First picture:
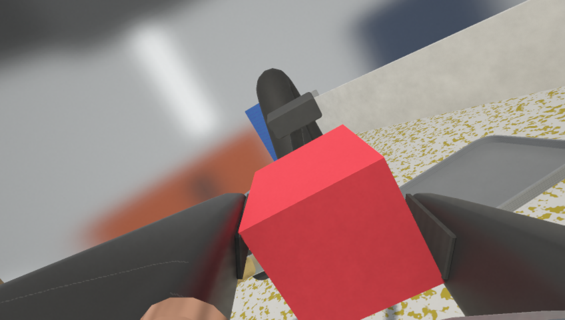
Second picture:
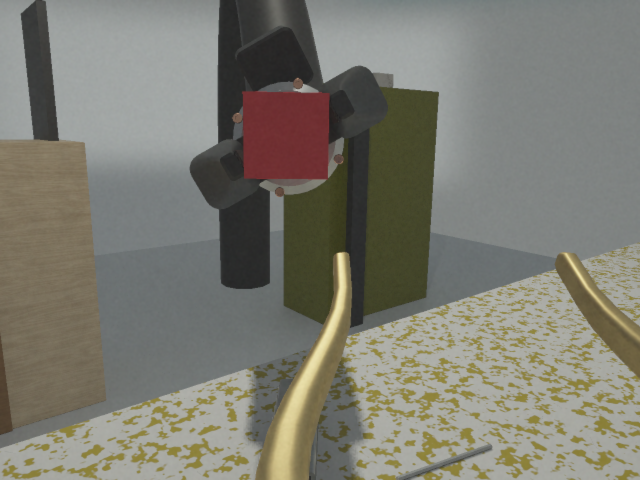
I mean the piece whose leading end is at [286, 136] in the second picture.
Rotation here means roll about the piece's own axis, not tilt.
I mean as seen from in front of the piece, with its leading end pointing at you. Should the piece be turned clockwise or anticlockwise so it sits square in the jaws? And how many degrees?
30 degrees anticlockwise
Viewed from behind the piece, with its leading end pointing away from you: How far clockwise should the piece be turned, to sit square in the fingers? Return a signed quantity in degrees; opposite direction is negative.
+30
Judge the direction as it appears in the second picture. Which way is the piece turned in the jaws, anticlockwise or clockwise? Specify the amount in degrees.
30 degrees clockwise
